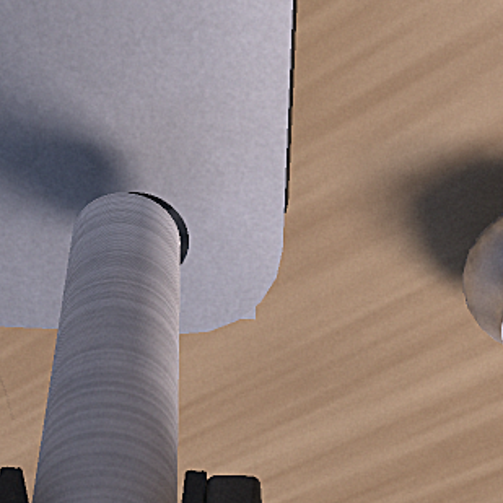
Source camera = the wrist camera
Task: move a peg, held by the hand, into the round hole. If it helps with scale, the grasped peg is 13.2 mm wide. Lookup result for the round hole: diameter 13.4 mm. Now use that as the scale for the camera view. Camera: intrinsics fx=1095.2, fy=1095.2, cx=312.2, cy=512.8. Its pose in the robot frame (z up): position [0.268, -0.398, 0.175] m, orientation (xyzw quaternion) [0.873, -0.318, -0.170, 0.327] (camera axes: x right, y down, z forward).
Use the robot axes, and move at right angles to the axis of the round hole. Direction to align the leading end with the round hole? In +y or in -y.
-y
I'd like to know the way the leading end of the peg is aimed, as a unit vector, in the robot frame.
[-0.11, 0.12, -0.99]
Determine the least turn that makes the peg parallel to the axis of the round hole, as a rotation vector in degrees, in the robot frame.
[-3, -3, 0]
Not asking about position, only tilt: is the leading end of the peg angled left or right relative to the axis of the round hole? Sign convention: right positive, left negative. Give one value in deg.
-4
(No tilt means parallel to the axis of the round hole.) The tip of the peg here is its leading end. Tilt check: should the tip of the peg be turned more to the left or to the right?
right
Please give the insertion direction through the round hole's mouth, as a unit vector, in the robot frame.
[-0.07, 0.07, -1.00]
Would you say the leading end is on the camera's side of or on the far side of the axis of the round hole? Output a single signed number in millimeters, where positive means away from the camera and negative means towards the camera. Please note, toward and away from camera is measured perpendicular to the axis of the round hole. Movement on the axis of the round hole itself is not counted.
-6
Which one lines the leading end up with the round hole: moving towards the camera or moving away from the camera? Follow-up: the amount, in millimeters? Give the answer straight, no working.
Away, 6 mm
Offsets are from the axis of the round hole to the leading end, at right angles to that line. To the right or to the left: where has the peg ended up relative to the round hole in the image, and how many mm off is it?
To the left, 1 mm
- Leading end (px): (126, 241)
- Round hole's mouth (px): (139, 238)
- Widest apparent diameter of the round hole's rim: 101 px
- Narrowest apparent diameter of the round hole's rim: 87 px
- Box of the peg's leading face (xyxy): [72, 193, 179, 287]
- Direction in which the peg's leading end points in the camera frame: [-0.08, -0.69, 0.72]
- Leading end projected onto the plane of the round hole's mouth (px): (136, 198)
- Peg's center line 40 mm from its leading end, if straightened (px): (77, 449)
